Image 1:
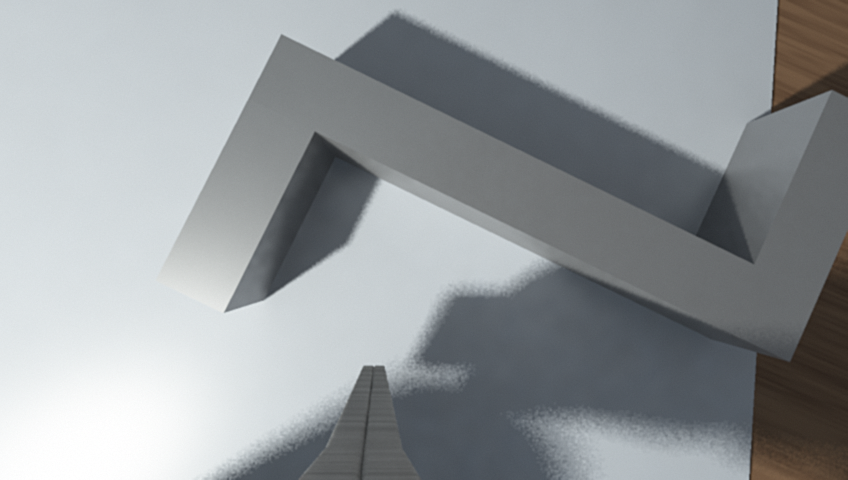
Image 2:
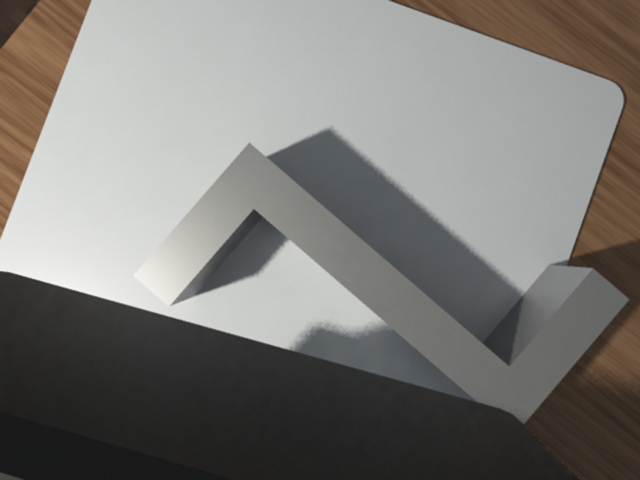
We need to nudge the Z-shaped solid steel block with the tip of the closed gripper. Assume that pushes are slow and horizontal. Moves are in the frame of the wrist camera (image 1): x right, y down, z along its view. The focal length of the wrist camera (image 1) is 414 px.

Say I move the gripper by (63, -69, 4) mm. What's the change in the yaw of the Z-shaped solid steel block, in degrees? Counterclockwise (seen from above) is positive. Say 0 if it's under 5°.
0

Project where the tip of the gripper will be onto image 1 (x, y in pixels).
(594, 128)

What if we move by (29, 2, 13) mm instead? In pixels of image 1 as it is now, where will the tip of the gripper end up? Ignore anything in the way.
(472, 367)

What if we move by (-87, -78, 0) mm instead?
(61, 91)

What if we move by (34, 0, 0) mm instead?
(496, 373)

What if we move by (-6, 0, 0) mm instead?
(353, 373)

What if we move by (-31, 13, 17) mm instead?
(282, 397)

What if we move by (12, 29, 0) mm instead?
(417, 476)

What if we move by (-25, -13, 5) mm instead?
(290, 322)
